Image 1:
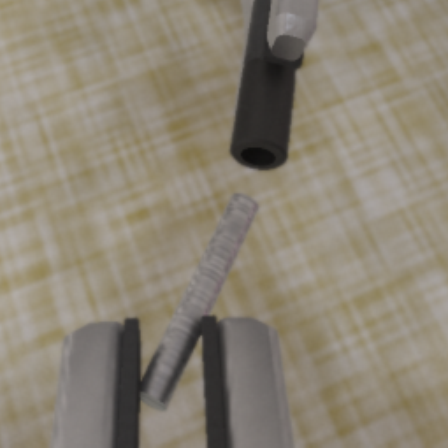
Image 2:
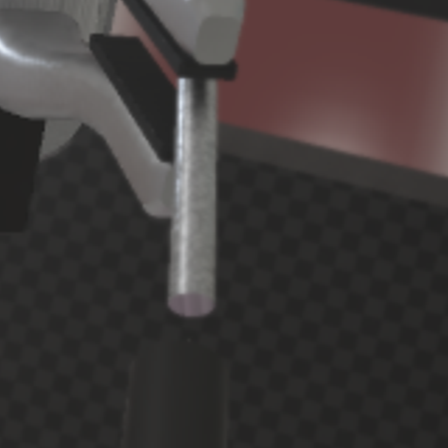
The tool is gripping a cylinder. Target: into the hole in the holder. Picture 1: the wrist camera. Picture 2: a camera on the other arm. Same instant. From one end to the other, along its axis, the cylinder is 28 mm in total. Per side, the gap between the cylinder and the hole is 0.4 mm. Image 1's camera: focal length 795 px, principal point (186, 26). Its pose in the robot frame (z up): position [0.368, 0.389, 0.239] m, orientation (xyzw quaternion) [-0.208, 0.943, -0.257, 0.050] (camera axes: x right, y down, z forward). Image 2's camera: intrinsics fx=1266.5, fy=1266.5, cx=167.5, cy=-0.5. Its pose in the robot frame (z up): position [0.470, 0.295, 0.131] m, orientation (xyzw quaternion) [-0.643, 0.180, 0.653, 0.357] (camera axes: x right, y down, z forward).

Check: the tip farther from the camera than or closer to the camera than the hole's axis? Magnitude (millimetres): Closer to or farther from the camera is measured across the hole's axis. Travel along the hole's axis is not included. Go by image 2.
0.8 mm closer
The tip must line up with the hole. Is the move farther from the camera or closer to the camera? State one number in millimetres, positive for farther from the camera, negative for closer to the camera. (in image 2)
0.8
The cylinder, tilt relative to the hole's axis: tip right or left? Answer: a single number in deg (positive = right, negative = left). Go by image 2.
1
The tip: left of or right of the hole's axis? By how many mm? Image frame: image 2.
0.7 mm right
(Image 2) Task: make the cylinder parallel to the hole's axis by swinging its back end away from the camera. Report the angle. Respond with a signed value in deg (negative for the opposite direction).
16
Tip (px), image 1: (245, 202)
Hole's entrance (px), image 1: (258, 156)
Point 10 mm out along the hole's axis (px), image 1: (249, 222)
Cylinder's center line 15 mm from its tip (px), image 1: (198, 300)
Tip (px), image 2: (191, 304)
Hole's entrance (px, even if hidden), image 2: (179, 371)
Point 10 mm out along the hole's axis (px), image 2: (184, 286)
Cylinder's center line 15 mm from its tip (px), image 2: (195, 164)
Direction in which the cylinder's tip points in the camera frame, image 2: [-0.04, 0.72, -0.69]
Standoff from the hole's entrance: 6.9 mm
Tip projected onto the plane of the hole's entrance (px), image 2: (188, 365)
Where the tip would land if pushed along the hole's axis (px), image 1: (251, 157)
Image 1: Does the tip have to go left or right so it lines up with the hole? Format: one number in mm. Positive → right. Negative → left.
0.9
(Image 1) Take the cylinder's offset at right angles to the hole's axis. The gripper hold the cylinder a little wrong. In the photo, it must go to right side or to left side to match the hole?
Right side
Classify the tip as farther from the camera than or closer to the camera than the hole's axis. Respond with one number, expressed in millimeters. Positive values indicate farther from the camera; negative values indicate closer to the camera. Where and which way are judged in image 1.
0.6
